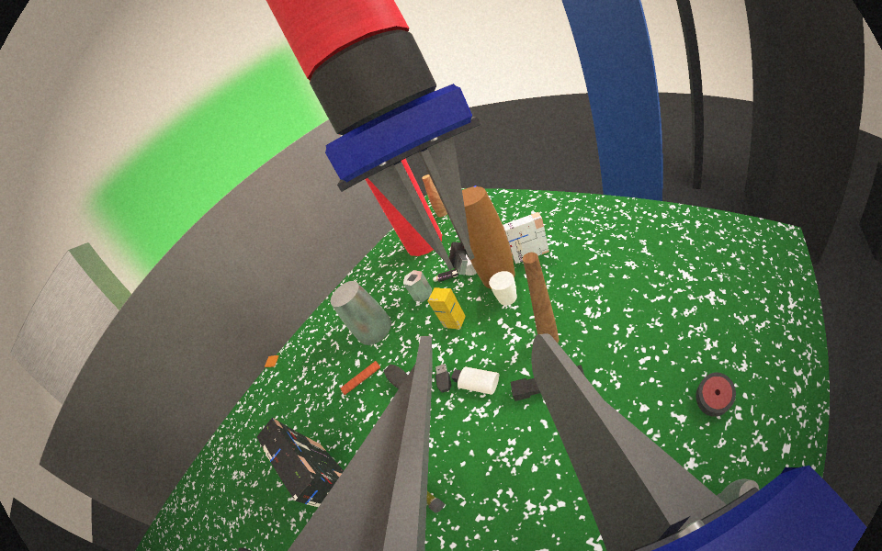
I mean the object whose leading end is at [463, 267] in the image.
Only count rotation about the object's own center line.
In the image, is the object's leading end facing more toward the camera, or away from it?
toward

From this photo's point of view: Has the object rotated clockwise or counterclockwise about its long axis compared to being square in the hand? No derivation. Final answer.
clockwise
